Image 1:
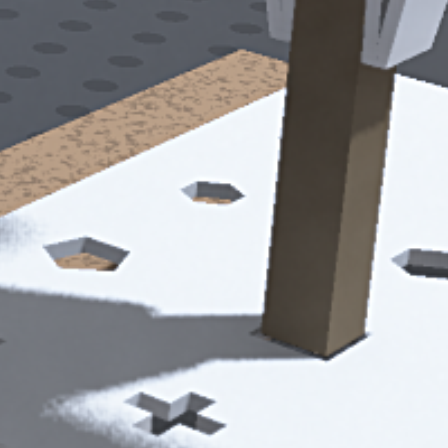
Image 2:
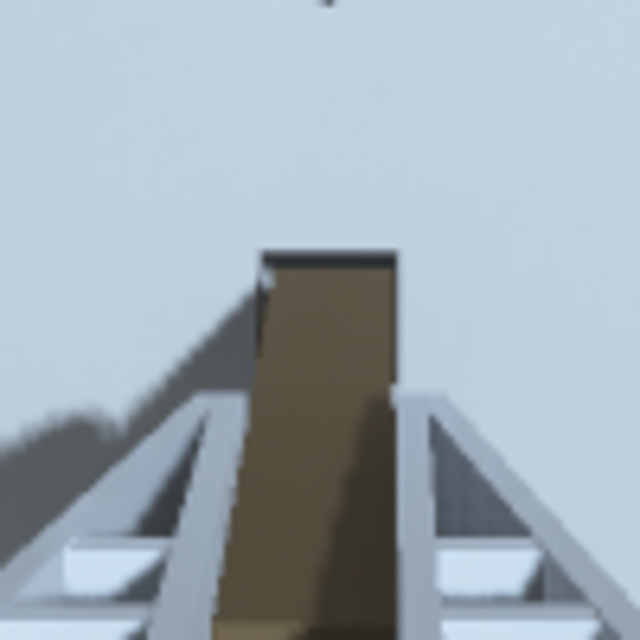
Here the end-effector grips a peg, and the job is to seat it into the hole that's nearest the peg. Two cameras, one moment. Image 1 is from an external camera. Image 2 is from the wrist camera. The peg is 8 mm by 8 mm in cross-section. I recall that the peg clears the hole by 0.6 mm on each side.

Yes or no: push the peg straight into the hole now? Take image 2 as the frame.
Yes. It's lined up and straight, so guide it straight in.
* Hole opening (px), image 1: (311, 333)
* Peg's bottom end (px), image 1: (312, 334)
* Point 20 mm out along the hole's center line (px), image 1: (330, 159)
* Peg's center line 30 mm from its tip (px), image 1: (342, 69)
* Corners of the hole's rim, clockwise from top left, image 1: (251, 333), (296, 308), (370, 333), (325, 360)
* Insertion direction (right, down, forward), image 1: [-0.04, 0.93, 0.37]
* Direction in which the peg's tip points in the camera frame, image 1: [-0.04, 0.93, 0.37]
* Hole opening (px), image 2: (327, 319)
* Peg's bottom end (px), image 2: (333, 324)
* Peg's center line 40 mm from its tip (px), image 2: (317, 545)
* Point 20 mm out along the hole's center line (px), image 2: (320, 413)
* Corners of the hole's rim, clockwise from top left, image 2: (259, 253), (395, 253), (395, 384), (260, 384)
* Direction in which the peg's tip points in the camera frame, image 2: [0.00, -0.15, 0.99]
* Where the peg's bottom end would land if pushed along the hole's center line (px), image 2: (333, 324)
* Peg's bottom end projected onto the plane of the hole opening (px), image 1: (312, 335)
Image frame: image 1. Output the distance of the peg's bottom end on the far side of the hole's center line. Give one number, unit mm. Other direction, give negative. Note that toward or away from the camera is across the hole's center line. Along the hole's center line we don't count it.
0
